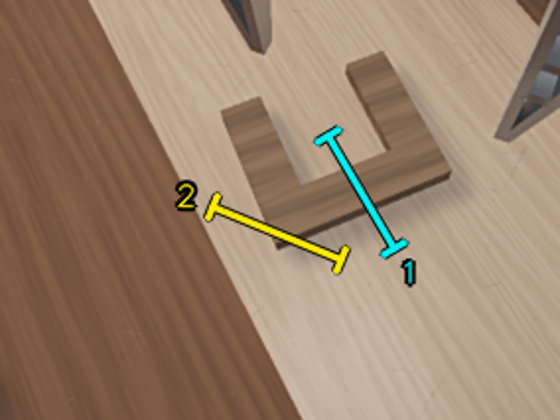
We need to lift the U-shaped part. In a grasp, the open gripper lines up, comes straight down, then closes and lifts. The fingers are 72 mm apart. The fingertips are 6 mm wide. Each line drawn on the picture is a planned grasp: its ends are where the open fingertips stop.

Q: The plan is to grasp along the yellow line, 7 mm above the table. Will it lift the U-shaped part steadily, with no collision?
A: No.
